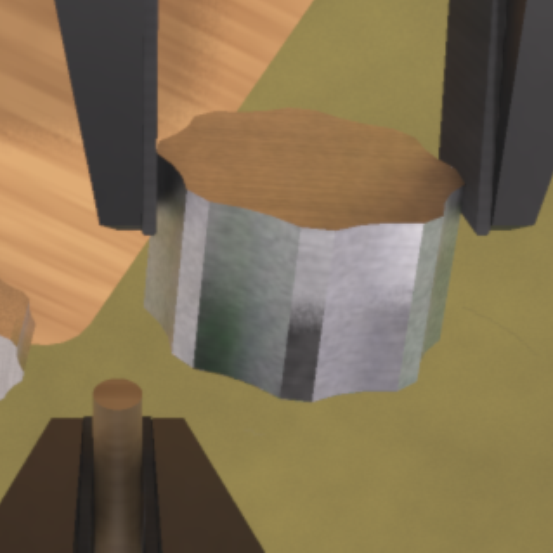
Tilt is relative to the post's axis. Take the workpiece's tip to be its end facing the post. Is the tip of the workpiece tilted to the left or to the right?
The tip is tilted to the left.
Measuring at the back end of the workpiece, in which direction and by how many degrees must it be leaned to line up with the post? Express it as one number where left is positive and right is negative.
+4°
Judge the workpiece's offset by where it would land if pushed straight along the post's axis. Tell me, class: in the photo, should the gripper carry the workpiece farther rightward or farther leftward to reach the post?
It should carry it farther leftward.
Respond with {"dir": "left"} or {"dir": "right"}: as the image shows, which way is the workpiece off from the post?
{"dir": "right"}
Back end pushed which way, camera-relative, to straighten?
Toward the camera.
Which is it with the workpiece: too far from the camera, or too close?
Too close to the camera, 9.4 mm.
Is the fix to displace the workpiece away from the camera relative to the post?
Yes
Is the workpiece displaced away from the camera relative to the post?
No
